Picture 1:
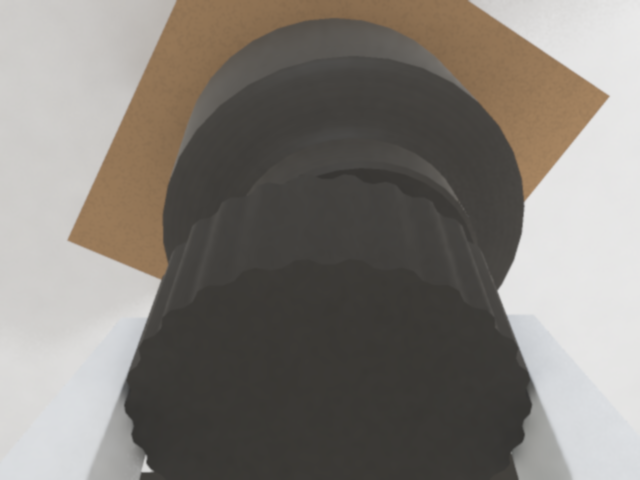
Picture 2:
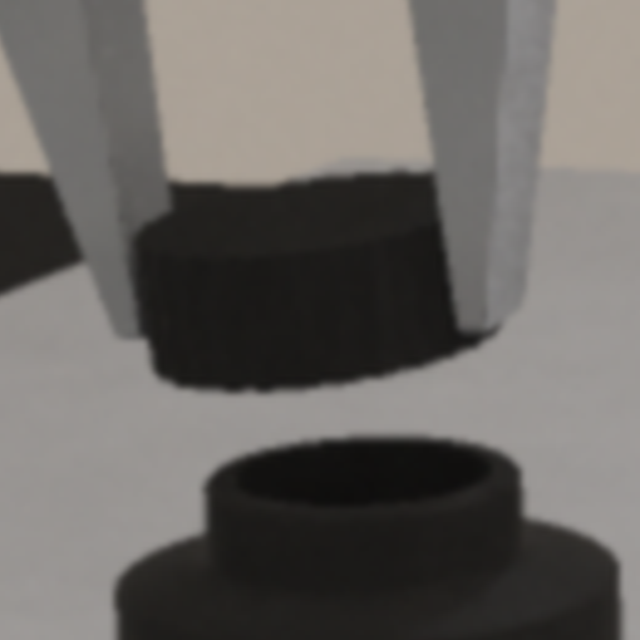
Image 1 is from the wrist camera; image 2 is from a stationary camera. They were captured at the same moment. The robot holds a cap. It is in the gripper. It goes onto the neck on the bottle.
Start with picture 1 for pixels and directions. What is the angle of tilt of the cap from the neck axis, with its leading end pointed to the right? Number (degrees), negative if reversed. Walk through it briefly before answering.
Leading end at (326, 323)
10 mm back along its center line: (327, 372)
If it were straight, that would be at (333, 369)
The difference has a component of 6.3 px to the left
At about 7.49 px/mm, that's 6.3 / 7.49 = 0.8 mm
Its back end leans asin(0.8 / 10) = 5° that way, so its leading end points to the right
=> +5
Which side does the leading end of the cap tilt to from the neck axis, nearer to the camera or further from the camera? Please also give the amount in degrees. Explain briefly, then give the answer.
If it were straight, the cap would be seen about 38° from end-on
It's seen about 40° from end-on
Its back end leans 40 - 38 = 2° further from the camera, so its leading end points nearer to the camera
=> nearer, 2°
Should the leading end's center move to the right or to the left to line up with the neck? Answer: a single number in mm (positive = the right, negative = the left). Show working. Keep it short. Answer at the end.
Leading end at (326, 323), neck at (355, 280)
Gap along the axis ≈ 16.8 mm
Pushed straight on, it lands at (318, 262)
Its miss has a component of 33.2 px to the left
Scale that way ≈ 5.81 px/mm
Offset = 33.2 / 5.81 = 5.7 mm
=> +5.7
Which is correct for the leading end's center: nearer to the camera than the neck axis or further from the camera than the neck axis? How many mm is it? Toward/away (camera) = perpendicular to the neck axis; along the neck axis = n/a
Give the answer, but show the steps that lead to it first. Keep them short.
Picture 1: leading end at (326, 323), neck at (355, 280)
Picture 2: leading end at (327, 344), neck at (362, 472)
Let g be the gap along the axis, d the offset away from picture 1's camera, and s the offset to the right in picture 1
s ≈ -5.7 mm
In picture 1 it looks 5.3 mm out along the axis: 0.56 g + 0.82 d + 0.04 s = 5.3
In picture 2 it looks 17.9 mm out along the axis: 0.97 g - 0.24 d - 0.07 s = 17.9
Solving: g = 16.9 mm, d = -4.8 mm
=> nearer, 4.8 mm
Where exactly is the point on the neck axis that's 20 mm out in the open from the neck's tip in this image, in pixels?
(372, 355)
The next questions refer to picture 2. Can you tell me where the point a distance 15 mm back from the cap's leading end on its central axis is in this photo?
(313, 239)
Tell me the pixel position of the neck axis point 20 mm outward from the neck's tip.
(356, 330)
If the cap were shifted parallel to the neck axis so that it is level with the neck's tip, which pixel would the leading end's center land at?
(333, 462)
